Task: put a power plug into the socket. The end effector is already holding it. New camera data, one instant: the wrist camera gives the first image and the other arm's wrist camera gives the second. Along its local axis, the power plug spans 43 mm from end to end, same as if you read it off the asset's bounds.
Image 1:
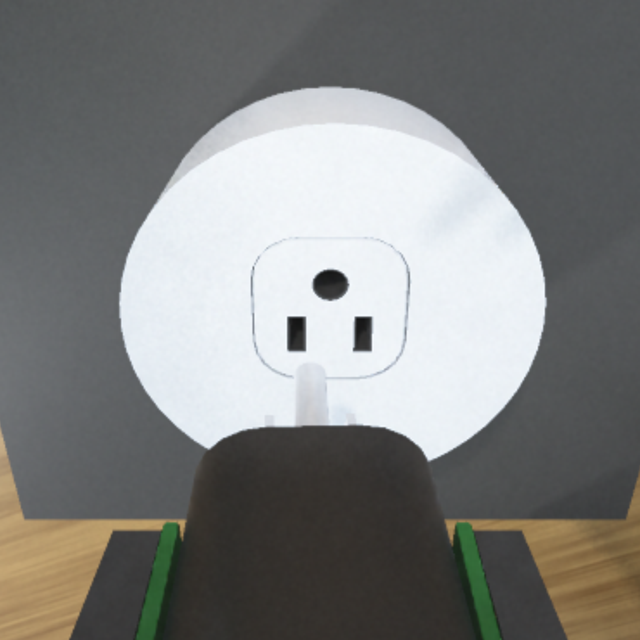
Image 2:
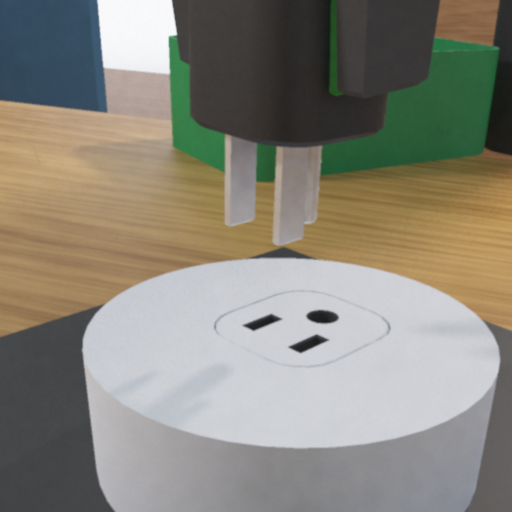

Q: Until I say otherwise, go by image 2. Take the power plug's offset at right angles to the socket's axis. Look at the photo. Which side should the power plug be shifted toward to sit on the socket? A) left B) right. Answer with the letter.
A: B
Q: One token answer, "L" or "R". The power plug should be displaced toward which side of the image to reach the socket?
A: R
